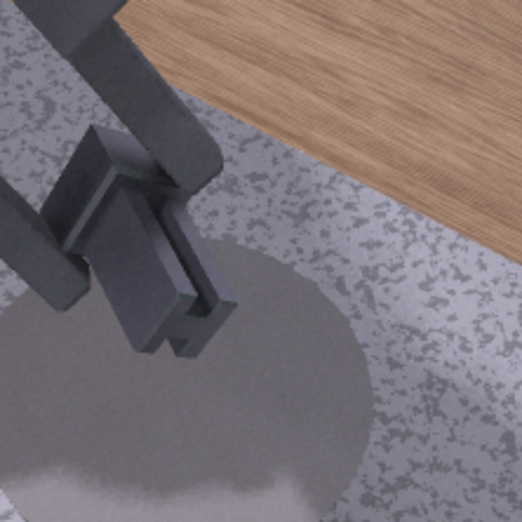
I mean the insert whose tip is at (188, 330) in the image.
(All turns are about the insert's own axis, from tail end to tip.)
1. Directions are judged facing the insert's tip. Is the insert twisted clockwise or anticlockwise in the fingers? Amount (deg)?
19.8 degrees anticlockwise
